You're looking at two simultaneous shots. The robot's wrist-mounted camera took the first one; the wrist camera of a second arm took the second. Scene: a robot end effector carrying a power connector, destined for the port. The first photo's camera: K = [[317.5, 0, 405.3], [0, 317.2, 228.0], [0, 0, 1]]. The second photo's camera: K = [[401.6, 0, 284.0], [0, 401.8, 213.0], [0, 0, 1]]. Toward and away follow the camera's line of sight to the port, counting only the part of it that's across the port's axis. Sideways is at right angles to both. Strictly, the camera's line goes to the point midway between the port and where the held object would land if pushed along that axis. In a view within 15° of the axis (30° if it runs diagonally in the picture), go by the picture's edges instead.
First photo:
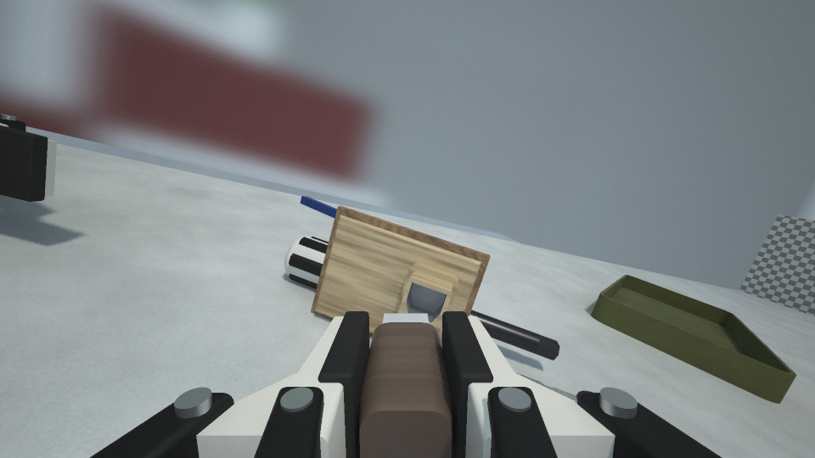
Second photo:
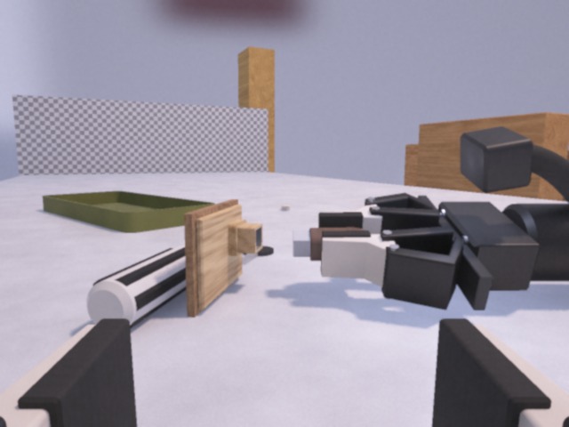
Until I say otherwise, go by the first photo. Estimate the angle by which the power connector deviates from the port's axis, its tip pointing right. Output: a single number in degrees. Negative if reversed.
-11

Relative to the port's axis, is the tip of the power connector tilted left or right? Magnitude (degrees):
11° left

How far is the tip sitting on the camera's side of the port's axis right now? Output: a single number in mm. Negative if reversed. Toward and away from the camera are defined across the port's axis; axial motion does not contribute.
-2

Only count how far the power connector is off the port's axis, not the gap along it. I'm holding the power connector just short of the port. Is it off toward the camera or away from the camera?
It's off away from the camera.

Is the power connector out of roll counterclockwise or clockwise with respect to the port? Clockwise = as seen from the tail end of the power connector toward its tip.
counterclockwise
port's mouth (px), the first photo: (424, 303)
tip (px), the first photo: (405, 331)
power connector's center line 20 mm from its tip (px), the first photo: (405, 371)
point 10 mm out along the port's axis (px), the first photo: (420, 314)
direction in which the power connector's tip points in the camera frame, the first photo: [0.00, -0.17, 0.98]
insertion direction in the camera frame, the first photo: [0.19, -0.13, 0.97]
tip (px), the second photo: (293, 244)
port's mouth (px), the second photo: (258, 238)
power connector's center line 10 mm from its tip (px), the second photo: (310, 244)
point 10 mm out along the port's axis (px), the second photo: (275, 239)
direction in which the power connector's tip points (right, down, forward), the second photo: [-1.00, 0.00, 0.02]
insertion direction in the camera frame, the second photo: [-0.98, -0.03, 0.21]
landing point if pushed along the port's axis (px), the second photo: (257, 242)
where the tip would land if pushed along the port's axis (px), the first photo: (416, 305)

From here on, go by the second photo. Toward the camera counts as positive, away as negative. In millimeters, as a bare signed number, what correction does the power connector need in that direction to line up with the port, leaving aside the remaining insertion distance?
-2

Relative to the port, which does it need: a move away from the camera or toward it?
away
